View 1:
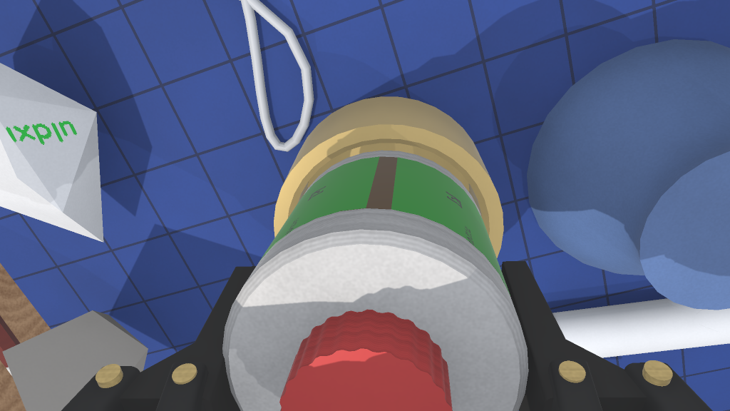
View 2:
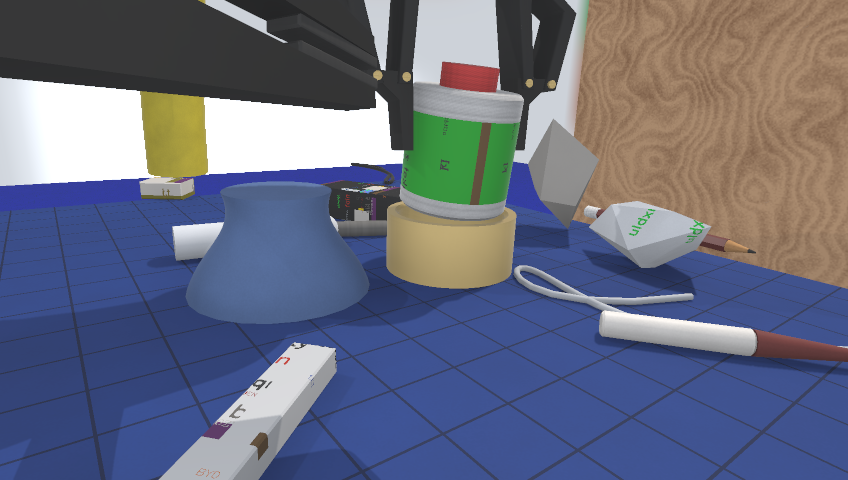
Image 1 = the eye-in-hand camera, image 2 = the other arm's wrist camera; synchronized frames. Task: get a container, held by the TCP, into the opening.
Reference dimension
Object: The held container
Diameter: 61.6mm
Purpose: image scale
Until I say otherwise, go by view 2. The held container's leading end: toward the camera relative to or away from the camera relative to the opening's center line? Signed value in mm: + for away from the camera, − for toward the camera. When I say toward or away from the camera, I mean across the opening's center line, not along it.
0
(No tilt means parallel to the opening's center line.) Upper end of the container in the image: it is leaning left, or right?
right
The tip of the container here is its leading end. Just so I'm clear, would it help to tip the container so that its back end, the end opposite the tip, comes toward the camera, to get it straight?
No
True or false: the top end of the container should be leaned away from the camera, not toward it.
True
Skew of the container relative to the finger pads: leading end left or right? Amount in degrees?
left, 2°
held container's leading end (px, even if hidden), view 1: (387, 241)
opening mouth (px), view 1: (387, 235)
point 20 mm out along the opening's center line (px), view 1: (386, 268)
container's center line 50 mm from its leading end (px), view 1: (376, 331)
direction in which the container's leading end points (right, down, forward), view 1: [0.09, -0.33, 0.94]
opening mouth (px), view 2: (451, 210)
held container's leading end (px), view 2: (451, 204)
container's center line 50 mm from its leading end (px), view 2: (463, 118)
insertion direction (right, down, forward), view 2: [-0.03, 0.96, 0.27]
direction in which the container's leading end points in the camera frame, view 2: [-0.11, 0.93, 0.36]
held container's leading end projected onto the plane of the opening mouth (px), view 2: (451, 210)
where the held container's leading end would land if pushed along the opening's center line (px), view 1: (387, 236)
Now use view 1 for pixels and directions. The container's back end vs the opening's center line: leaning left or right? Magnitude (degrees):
left, 3°
